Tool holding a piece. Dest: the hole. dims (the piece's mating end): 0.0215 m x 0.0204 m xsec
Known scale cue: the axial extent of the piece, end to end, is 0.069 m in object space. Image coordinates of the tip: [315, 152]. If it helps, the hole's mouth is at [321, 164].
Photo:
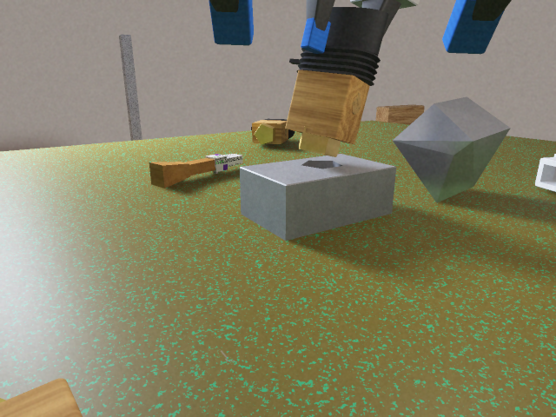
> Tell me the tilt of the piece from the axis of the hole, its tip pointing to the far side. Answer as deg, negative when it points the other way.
-10
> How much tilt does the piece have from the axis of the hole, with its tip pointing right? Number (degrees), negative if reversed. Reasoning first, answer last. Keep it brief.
Tip at [315, 152]
50 mm back along its center line: [339, 54]
If it were straight, that would be at [319, 49]
The difference has a component of 21.2 px right
At about 2.06 px/mm, that's 21.2 / 2.06 = 10.3 mm
Its top leans asin(10.3 / 50) = 12° that way, so its tip points left
Final answer: -12
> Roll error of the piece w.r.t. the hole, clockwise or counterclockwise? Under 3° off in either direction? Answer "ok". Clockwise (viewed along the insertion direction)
Counterclockwise
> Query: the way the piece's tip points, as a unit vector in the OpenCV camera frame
[-0.22, 0.96, 0.17]
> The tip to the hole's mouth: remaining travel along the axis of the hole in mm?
6.5 mm
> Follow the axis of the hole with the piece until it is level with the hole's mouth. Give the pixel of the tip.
[315, 165]
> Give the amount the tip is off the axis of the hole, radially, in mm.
4.1
